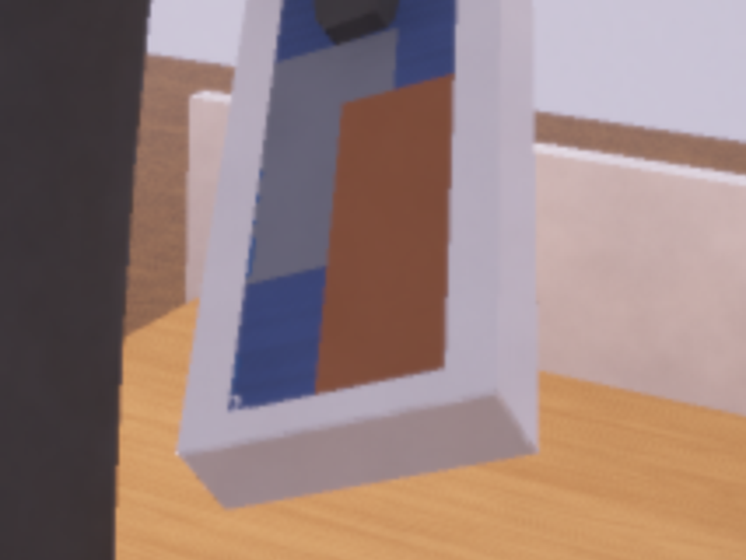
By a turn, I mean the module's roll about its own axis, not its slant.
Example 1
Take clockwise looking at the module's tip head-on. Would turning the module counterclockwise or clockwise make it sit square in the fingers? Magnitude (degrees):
counterclockwise, 4.1 deg
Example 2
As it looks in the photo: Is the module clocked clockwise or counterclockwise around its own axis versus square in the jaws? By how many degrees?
clockwise, 4.1 deg
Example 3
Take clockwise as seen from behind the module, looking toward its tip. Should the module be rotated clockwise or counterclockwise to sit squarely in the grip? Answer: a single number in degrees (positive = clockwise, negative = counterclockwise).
4.1
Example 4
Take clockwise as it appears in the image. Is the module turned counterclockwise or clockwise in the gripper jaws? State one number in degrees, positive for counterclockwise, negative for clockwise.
-4.1
